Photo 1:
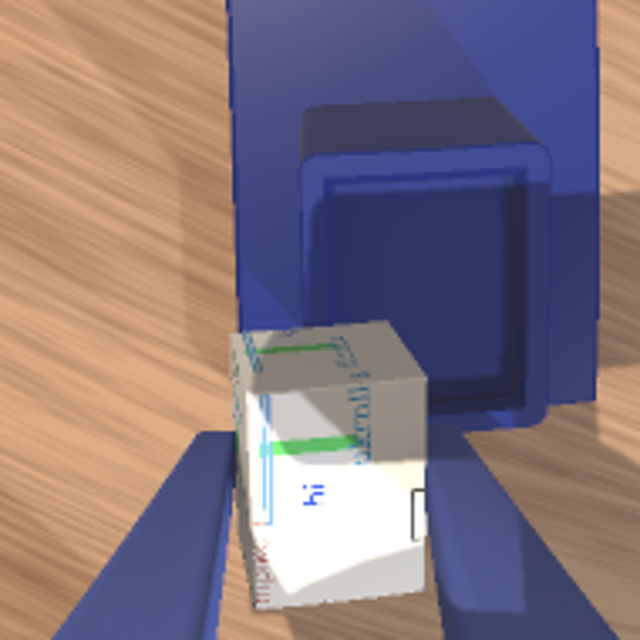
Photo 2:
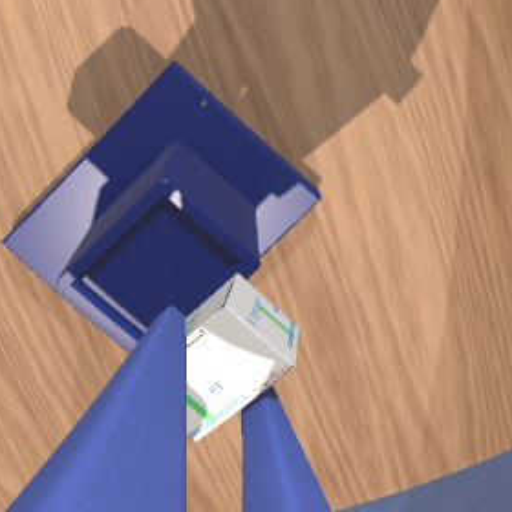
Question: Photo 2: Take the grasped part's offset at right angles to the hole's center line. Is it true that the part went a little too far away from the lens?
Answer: Yes

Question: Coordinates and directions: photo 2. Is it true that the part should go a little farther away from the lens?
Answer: No

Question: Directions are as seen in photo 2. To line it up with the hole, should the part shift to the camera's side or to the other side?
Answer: the camera's side

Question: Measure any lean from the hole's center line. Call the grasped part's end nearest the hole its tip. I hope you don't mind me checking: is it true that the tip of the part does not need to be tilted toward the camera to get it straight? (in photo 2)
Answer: No

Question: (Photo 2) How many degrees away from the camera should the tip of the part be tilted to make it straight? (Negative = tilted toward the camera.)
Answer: -5°

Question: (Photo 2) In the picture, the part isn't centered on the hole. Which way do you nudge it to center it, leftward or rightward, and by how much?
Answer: Leftward, 19.6 mm

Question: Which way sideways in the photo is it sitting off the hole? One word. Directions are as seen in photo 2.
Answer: right

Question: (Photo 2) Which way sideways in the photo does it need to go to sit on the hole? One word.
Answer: left

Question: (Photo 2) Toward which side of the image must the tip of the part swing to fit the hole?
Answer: Left
